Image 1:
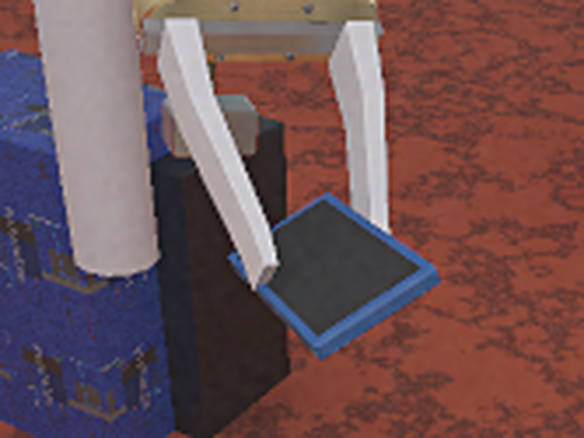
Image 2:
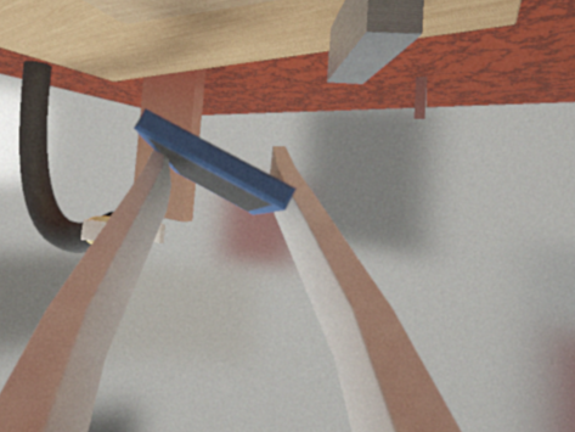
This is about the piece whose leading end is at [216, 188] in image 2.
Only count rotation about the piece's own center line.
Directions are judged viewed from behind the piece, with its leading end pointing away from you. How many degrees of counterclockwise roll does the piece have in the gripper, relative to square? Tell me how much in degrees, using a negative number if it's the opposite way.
-28
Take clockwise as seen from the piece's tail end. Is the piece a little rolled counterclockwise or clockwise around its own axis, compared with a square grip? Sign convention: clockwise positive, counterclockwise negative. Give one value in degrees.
28
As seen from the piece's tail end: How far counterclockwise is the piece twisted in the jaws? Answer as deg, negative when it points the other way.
-28
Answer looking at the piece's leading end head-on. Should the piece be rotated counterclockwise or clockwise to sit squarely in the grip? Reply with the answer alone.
clockwise
